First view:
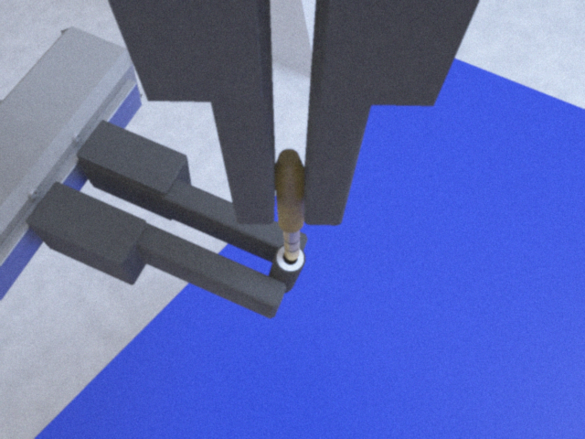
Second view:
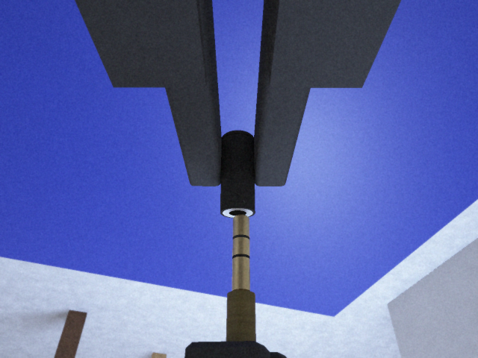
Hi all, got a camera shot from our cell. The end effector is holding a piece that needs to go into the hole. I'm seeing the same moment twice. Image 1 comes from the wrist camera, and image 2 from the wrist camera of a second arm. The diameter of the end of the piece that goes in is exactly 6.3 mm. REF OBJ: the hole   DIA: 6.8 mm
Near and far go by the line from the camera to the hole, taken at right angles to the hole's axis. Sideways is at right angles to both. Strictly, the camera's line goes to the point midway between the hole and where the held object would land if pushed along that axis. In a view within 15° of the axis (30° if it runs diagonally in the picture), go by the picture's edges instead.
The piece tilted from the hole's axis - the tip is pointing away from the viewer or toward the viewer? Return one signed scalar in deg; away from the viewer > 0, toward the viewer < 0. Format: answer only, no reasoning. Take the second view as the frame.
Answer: 9.6
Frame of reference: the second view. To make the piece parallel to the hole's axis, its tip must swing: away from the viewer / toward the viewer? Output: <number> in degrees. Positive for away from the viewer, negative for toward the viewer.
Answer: -9.6
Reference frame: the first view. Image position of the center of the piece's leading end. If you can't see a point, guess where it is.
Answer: (292, 254)
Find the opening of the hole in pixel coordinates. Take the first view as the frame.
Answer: (290, 257)
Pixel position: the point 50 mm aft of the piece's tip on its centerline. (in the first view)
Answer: (290, 193)
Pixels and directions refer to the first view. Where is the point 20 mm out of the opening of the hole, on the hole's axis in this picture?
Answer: (297, 240)
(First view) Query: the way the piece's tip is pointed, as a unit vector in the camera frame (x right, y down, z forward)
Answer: [0.01, 0.47, 0.88]
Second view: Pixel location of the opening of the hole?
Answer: (237, 213)
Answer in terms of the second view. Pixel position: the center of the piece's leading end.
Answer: (241, 216)
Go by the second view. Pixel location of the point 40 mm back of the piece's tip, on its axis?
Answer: (241, 324)
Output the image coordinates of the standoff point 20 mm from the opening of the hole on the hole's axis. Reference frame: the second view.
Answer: (237, 265)
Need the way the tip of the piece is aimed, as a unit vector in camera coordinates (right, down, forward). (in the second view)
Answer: [0.00, -0.84, 0.54]
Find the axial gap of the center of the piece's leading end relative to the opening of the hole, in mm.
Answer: 1 mm
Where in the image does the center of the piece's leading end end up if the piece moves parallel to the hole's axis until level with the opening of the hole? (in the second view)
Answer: (241, 213)
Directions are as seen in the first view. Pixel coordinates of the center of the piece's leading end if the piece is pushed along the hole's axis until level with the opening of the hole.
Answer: (291, 255)
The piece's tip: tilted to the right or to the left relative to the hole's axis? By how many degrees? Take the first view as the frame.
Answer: right, 9.6 deg
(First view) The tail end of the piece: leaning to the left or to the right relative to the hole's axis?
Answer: left
